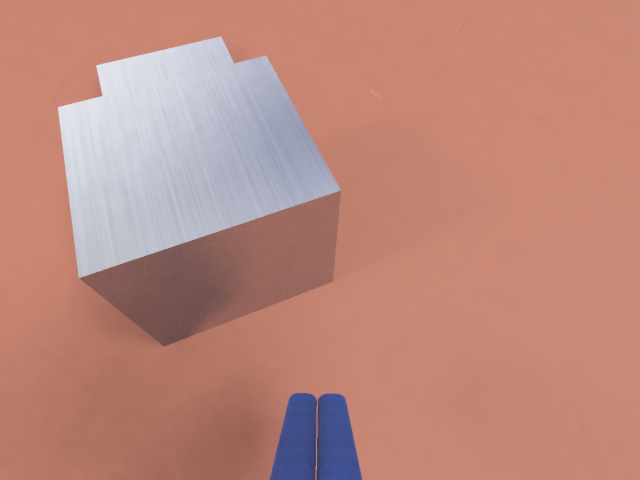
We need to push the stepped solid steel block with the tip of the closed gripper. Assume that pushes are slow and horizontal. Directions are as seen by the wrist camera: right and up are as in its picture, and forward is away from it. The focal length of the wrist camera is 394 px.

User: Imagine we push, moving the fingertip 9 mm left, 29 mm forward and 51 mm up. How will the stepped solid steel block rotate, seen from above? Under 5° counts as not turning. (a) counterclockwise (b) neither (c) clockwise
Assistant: a

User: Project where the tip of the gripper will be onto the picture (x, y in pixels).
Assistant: (283, 184)

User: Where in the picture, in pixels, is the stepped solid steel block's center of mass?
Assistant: (204, 180)

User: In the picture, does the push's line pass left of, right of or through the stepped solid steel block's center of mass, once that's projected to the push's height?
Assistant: Right of it

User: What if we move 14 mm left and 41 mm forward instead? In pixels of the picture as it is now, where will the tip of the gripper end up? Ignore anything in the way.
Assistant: (272, 359)

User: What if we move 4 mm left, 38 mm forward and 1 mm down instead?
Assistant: (303, 364)

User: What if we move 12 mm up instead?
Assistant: (317, 359)

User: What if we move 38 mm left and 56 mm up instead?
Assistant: (121, 134)

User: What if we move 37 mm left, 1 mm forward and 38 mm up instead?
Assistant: (128, 228)
